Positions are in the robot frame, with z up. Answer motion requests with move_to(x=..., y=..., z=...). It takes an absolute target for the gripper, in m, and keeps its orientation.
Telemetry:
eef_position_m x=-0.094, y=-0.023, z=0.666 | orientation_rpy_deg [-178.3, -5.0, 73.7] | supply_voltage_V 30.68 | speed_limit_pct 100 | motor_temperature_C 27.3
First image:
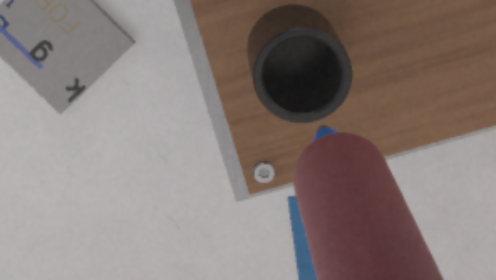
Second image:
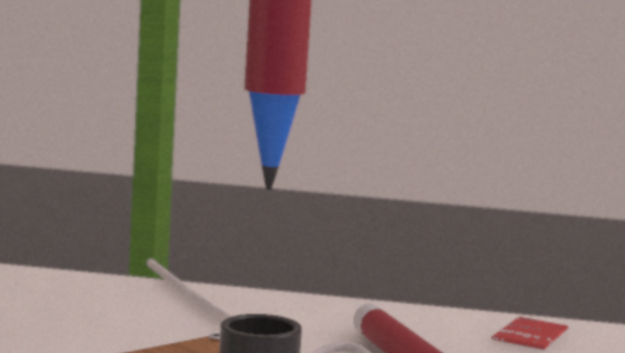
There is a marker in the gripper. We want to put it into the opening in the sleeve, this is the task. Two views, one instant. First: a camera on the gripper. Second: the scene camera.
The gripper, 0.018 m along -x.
move_to(x=-0.112, y=-0.023, z=0.666)
